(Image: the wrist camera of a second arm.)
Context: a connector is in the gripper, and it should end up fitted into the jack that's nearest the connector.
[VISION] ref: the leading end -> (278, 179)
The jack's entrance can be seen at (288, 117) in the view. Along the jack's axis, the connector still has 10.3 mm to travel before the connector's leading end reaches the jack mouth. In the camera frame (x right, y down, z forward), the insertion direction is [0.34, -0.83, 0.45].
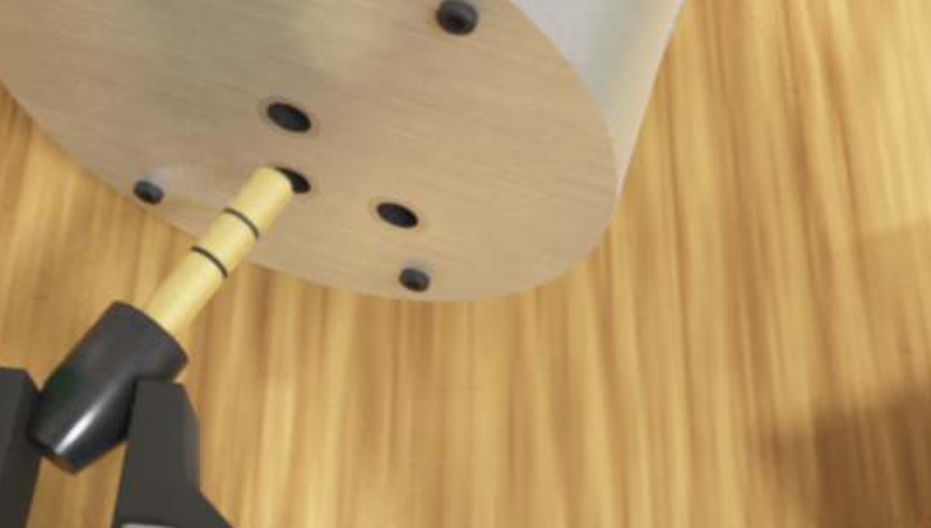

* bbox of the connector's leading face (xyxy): [265, 168, 290, 190]
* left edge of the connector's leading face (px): (266, 169)
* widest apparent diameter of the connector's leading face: 31 px
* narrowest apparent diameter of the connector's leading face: 13 px
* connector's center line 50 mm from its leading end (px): (53, 449)
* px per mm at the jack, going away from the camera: 3.5
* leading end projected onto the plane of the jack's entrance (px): (303, 122)
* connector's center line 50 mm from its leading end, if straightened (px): (138, 494)
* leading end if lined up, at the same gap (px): (263, 174)

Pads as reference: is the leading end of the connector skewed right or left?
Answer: right

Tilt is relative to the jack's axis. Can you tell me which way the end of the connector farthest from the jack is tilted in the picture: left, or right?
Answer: Left
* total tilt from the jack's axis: 14 degrees
